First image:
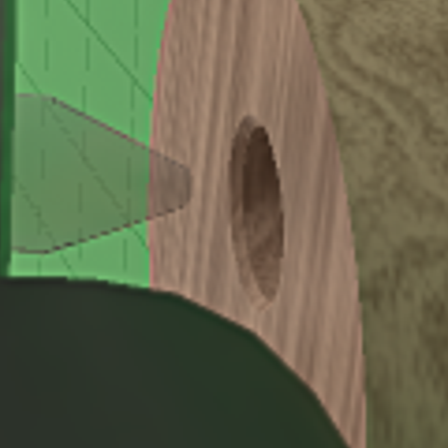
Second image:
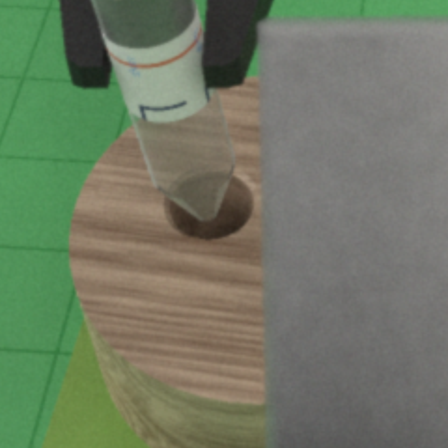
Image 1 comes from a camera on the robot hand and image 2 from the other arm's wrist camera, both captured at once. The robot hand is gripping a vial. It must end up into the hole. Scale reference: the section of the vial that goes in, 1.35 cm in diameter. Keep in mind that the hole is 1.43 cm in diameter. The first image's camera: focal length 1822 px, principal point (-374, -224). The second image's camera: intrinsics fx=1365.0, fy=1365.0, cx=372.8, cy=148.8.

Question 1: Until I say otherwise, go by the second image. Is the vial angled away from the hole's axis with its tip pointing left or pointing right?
right

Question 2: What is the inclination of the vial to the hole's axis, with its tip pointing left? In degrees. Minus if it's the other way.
-5
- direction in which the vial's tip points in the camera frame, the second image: [0.09, 0.65, 0.75]
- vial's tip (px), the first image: (186, 186)
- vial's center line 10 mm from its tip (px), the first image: (71, 176)
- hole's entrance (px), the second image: (211, 201)
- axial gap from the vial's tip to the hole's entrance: 4.3 mm
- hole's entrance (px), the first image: (254, 212)
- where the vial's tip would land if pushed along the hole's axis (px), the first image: (236, 187)
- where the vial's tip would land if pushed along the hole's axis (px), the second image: (209, 228)

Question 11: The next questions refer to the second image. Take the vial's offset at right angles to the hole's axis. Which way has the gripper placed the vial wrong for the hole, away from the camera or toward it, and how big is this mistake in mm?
Toward the camera, 5.4 mm.

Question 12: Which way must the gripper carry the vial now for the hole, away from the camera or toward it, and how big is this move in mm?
Away from the camera, 5.4 mm.
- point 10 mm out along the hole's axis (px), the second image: (205, 165)

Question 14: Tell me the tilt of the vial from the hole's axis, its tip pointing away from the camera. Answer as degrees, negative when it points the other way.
-4

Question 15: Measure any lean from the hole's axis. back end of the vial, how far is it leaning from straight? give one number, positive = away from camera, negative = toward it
+4°
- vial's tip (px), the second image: (207, 213)
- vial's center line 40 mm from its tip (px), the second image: (155, 38)
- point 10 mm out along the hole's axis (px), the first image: (132, 210)

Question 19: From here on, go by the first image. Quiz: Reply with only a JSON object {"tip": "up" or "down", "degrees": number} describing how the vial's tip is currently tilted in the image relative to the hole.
{"tip": "down", "degrees": 4}

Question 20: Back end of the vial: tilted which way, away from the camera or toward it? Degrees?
Toward the camera, 4°
